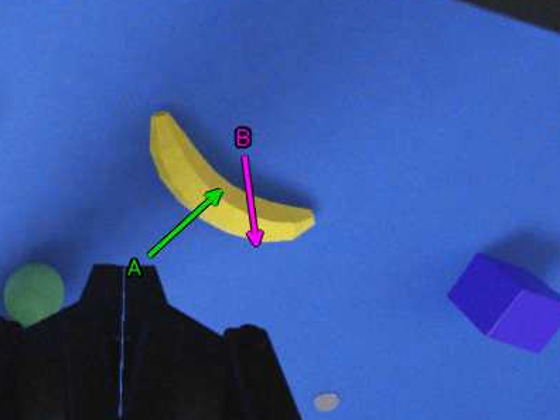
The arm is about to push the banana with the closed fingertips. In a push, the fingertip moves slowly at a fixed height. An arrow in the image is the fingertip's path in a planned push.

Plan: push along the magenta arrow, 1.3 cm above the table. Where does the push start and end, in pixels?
From (244, 157) to (256, 243)

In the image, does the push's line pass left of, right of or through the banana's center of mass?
Right of it

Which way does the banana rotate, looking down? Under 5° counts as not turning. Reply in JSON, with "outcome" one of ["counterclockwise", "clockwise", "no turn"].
{"outcome": "clockwise"}
